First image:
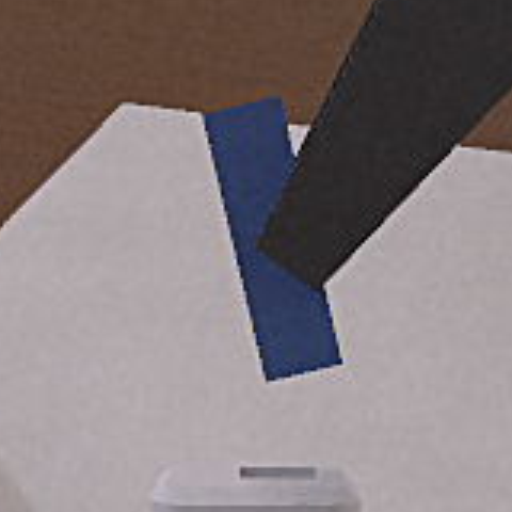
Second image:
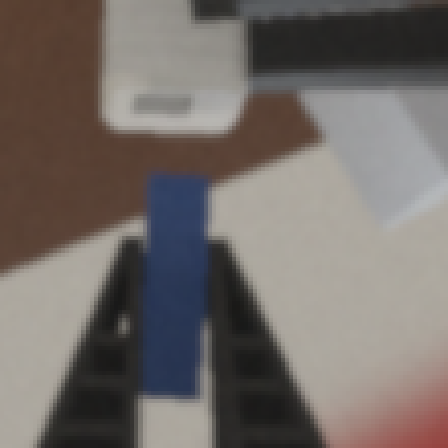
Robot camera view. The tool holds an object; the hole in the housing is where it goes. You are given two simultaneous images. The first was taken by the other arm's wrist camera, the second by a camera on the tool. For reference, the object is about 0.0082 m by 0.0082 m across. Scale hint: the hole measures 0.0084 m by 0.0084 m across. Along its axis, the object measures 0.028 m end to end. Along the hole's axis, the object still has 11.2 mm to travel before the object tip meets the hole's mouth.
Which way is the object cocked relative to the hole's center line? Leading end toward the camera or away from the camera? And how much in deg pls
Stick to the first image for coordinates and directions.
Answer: toward, 2 deg
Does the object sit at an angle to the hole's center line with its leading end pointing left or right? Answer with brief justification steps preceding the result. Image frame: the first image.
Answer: Leading end at (302, 371)
20 mm back along its center line: (259, 186)
If it were straight, that would be at (303, 180)
The difference has a component of 44.6 px left
At about 9.55 px/mm, that's 44.6 / 9.55 = 4.7 mm
Its rear end leans asin(4.7 / 20) = 14° that way, so its leading end points right
So: right
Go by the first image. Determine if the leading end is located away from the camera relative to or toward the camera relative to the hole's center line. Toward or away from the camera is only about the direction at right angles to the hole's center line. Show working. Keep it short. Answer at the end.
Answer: The first image: leading end at (302, 371), hole at (278, 472)
The second image: leading end at (178, 176), hole at (161, 105)
Let g be the gap along the axis, d the offset away from the first image's camera, and s the offset to the right in the first image
s ≈ 2.5 mm
In the first image it looks 10.7 mm out along the axis: 0.99 g + 0.15 d = 10.7
In the second image it looks 2.4 mm across the axis (right is positive): -1.0 d + 0.08 s = 2.4
Solving: g = 11.1 mm, d = -2.2 mm
So: toward
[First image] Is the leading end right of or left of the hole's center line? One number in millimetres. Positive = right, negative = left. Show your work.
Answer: Leading end at (302, 371), hole at (278, 472)
Gap along the axis ≈ 11.2 mm
Pushed straight in, it lands at (302, 475)
Its miss has a component of 23.6 px right
Scale that way ≈ 9.25 px/mm
Offset = 23.6 / 9.25 = 2.6 mm
So: +2.6
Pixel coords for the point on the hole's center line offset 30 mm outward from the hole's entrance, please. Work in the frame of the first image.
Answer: (279, 193)
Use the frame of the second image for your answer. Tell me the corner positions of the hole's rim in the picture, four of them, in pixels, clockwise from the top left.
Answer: (134, 93), (193, 96), (188, 115), (131, 113)
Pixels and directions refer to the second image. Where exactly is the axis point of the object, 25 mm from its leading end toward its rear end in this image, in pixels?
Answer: (168, 370)
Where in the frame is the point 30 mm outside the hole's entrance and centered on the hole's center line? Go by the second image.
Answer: (159, 321)
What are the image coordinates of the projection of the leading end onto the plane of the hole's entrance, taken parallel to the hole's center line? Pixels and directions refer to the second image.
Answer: (178, 99)
